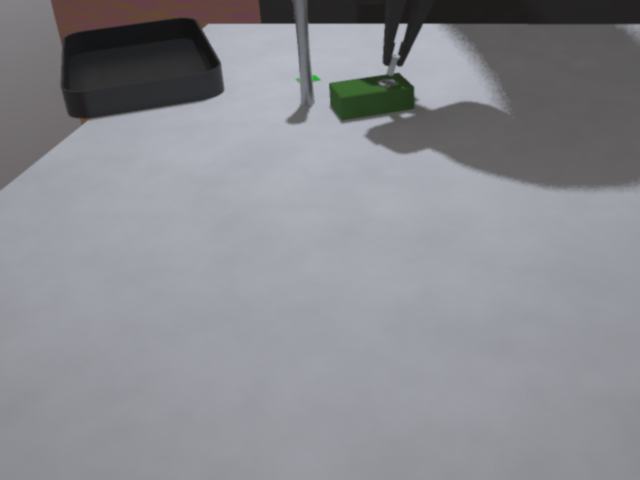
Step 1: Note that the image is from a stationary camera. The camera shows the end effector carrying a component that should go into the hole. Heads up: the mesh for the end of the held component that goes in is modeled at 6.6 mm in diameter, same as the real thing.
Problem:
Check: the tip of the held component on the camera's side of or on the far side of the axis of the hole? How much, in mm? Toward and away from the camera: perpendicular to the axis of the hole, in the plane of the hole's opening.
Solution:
Unclear from this view: probably between 3.0 mm to the camera's side and 8.0 mm to the far side. A closer look or another angle would help.
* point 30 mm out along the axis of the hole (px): (386, 49)

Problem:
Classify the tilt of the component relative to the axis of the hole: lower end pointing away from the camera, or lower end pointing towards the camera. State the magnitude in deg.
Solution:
Unclear from this view: somewhere between 14° towards and 20° away. I'd look again from closer, or from another side.
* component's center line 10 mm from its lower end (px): (392, 63)
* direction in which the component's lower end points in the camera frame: [-0.20, 0.82, 0.54]

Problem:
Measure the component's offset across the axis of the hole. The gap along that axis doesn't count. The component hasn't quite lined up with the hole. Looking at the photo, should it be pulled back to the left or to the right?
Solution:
It should be pulled back to the left.

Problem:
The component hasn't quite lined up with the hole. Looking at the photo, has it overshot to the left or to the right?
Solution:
It has overshot to the right.
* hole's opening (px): (386, 81)
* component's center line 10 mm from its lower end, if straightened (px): (389, 63)
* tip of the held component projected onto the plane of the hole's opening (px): (390, 81)
